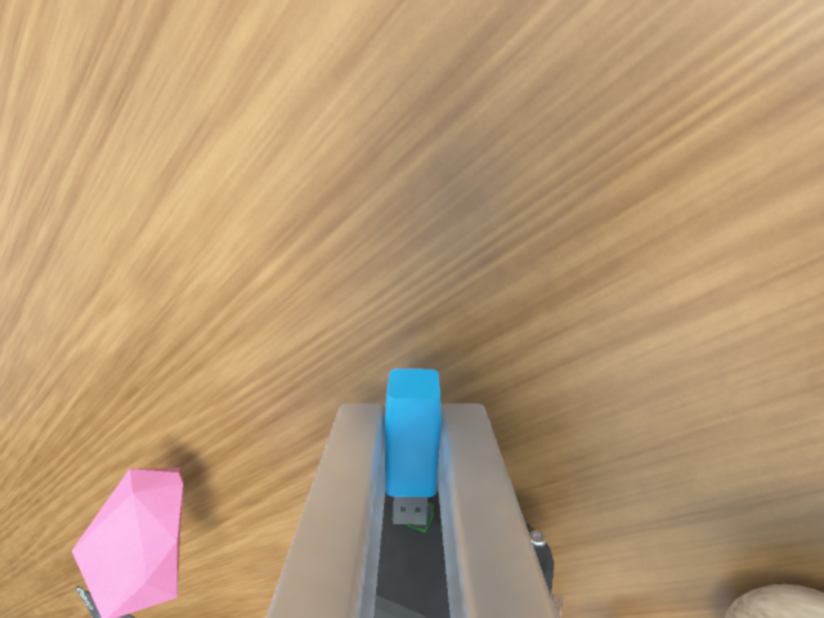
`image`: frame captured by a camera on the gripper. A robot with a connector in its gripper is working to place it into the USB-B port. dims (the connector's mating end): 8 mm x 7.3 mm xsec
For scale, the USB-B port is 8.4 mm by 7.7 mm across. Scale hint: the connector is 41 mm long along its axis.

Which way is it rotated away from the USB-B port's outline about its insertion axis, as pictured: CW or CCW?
CCW
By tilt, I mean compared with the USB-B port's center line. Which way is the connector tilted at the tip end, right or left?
Left
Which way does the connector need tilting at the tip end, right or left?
Right
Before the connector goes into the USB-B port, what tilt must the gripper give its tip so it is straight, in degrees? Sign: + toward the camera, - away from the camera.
+2°
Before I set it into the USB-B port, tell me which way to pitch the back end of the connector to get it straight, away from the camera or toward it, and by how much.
Away from the camera by 2°
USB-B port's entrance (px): [415, 513]
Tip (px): [409, 512]
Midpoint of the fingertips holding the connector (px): [411, 442]
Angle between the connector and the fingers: 70°
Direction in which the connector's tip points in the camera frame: [-0.02, 0.85, 0.52]
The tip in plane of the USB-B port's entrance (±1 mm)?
Yes
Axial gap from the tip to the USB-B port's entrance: 0.5 mm
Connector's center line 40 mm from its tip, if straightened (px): [400, 384]
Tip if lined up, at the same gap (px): [415, 511]
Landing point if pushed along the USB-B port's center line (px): [409, 513]
